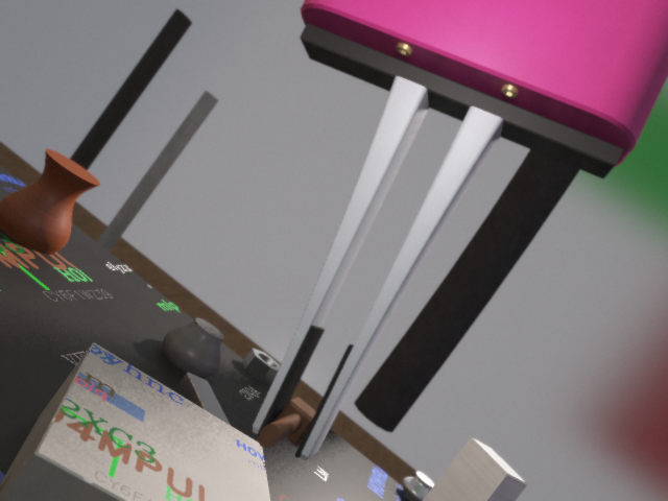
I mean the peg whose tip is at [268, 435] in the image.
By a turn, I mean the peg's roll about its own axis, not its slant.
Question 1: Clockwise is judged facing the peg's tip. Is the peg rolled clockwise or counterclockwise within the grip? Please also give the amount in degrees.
11.4 deg clockwise

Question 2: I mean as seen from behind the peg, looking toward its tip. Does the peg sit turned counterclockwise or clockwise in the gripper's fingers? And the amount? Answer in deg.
11.4 deg counterclockwise
